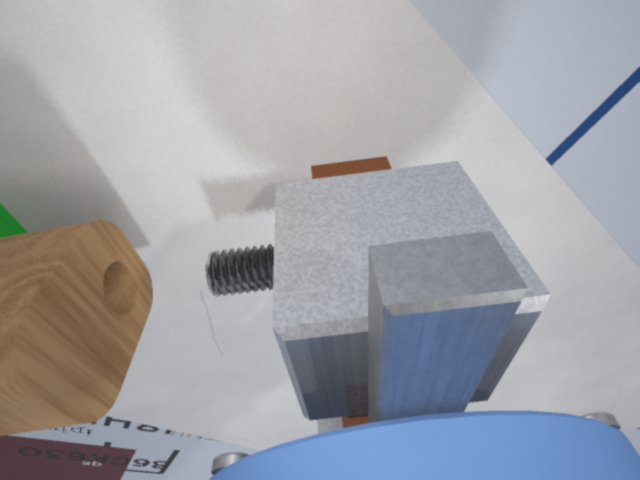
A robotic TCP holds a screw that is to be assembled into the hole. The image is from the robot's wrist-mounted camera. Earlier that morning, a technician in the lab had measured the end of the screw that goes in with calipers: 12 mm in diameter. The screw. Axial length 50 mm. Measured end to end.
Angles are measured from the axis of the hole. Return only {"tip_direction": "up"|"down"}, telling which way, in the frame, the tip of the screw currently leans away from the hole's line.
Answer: {"tip_direction": "up"}
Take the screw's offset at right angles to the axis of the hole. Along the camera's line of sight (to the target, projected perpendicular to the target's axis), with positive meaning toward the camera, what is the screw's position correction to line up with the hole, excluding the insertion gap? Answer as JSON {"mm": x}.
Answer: {"mm": 4.6}
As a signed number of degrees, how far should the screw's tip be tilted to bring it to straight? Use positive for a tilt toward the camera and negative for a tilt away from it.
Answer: -2°
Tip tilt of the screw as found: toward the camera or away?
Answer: As found, the tip is tilted 2° toward the camera.
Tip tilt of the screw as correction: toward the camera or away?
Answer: As correction, the tip should be tilted 2° away from the camera.
